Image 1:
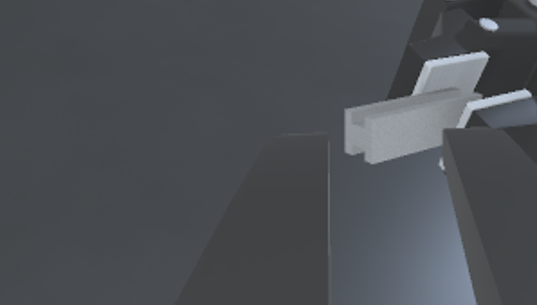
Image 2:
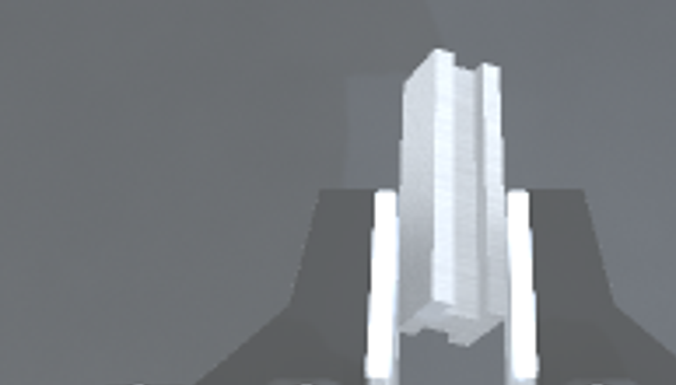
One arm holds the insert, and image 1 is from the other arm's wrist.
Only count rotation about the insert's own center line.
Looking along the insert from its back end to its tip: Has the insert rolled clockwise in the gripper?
yes
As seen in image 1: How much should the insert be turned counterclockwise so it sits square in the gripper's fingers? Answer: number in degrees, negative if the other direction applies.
-28
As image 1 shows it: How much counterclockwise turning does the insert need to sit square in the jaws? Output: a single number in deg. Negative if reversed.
-28
